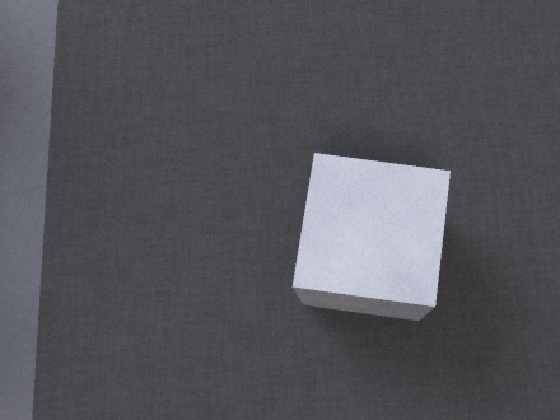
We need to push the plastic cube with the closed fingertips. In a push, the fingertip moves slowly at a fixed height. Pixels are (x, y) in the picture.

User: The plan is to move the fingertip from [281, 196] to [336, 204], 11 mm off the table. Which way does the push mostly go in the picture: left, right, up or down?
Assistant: right

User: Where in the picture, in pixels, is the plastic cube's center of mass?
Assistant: [370, 243]

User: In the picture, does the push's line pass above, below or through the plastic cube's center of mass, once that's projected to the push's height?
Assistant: Above it

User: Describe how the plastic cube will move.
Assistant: It slides, and turns clockwise by about 10° (seen from above).
